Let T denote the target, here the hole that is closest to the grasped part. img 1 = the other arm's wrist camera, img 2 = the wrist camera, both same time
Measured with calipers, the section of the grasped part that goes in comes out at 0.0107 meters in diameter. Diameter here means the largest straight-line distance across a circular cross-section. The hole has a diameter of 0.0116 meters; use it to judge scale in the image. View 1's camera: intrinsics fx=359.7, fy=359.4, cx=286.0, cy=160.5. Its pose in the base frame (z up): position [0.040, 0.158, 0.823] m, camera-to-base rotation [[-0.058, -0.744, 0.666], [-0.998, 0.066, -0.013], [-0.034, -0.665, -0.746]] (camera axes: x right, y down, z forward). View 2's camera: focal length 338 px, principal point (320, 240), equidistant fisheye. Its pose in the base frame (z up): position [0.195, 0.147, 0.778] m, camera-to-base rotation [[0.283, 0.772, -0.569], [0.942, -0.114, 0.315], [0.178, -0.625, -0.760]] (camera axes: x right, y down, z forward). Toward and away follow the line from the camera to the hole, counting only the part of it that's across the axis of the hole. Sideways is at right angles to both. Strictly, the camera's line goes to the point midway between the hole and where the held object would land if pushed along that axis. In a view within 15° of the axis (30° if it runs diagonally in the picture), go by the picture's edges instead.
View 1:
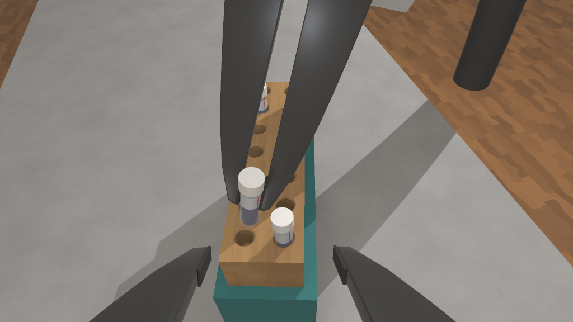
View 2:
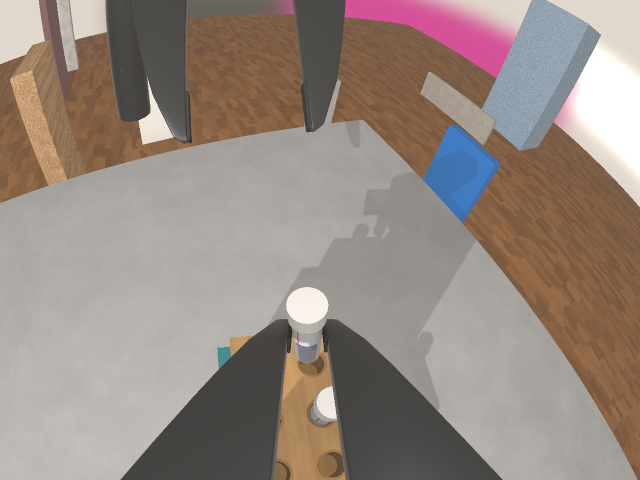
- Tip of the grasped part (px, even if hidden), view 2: (307, 352)
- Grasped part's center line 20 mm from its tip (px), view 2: (307, 332)
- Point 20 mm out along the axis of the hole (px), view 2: (319, 347)
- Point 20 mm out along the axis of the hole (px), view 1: (239, 219)
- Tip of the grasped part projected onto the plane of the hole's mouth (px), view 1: (252, 236)
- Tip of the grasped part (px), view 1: (249, 220)
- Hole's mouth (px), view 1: (244, 236)
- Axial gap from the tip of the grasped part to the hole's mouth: 18.2 mm
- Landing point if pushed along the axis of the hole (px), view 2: (301, 365)
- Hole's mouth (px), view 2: (312, 362)
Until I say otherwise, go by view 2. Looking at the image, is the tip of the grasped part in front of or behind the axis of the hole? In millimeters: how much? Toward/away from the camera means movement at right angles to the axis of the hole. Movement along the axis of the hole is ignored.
3.4 mm in front
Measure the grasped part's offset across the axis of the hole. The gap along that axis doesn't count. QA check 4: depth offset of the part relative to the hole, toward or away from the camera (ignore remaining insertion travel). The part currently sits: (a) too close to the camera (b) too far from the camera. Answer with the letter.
a
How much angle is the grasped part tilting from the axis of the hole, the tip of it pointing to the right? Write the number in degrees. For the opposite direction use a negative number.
8
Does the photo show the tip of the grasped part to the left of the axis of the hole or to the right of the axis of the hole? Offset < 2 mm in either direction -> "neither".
Left
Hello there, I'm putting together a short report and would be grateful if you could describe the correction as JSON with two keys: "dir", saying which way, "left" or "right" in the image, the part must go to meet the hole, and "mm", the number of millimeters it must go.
{"dir": "right", "mm": 4.0}
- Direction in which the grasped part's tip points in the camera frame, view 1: [-0.10, 0.63, 0.77]
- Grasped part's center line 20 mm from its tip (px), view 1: (250, 200)
